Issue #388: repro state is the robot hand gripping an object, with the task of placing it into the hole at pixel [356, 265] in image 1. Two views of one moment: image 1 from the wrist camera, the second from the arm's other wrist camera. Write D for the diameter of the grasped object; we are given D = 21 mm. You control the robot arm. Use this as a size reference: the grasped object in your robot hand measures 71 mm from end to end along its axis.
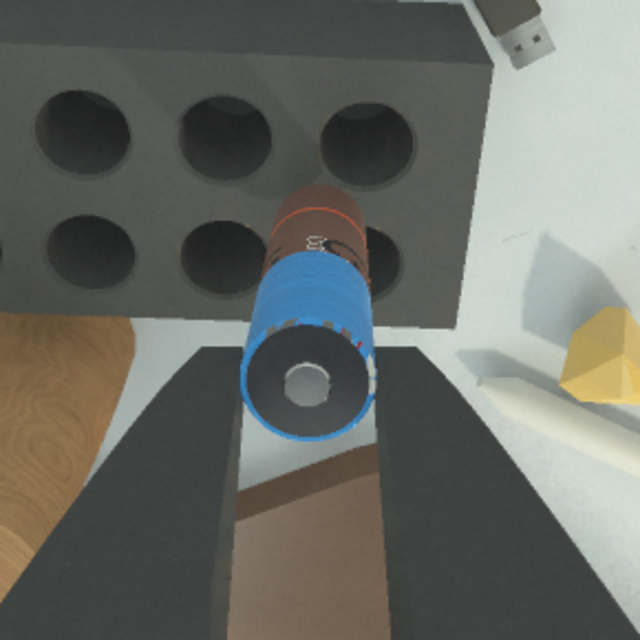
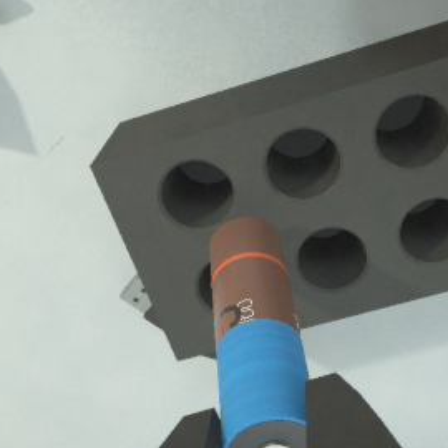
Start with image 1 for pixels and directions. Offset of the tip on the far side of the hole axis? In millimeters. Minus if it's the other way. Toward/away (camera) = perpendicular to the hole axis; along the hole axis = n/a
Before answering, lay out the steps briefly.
Image 1: tip at (319, 227), hole at (356, 265)
Image 2: tip at (245, 245), hole at (197, 196)
Let g be the gap along the axis, d the offset away from image 1's camera, and s the offset to the right in image 1
s ≈ -8.4 mm
In image 1 it looks -9.2 mm out along the axis: 0.56 g + 0.83 d + 0.03 s = -9.2
In image 2 it looks 10.6 mm out along the axis: 0.4 g - 0.72 d + 0.57 s = 10.6
Solving: g = 8.6 mm, d = -16.6 mm
Final answer: -16.6
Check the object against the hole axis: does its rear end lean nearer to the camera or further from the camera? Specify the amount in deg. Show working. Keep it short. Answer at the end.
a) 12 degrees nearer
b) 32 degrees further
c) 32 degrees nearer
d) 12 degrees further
If it were straight, the object would be seen about 32° from end-on
It's seen about 20° from end-on
Its rear end leans 32 - 20 = 12° nearer to the camera, so its tip points further from the camera
Final answer: a
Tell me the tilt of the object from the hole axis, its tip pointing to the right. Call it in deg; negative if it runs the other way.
1
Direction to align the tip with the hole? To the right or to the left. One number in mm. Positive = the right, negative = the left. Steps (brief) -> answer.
Tip at (319, 227), hole at (356, 265)
Gap along the axis ≈ 8.4 mm
Pushed straight in, it lands at (318, 209)
Its miss has a component of 34.6 px to the left
Scale that way ≈ 4.15 px/mm
Offset = 34.6 / 4.15 = 8.3 mm
Final answer: 8.3
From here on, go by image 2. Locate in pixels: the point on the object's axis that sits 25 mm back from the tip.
(253, 303)
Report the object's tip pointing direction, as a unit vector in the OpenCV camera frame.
[-0.11, -0.59, 0.80]
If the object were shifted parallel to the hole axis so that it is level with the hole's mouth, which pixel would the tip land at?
(246, 233)
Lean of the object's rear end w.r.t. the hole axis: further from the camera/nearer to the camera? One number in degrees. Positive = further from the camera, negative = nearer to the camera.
10
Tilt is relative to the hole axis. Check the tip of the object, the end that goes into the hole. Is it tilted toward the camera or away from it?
Toward the camera
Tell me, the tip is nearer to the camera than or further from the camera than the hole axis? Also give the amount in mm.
9.6 mm further
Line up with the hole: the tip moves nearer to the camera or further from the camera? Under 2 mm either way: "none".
nearer
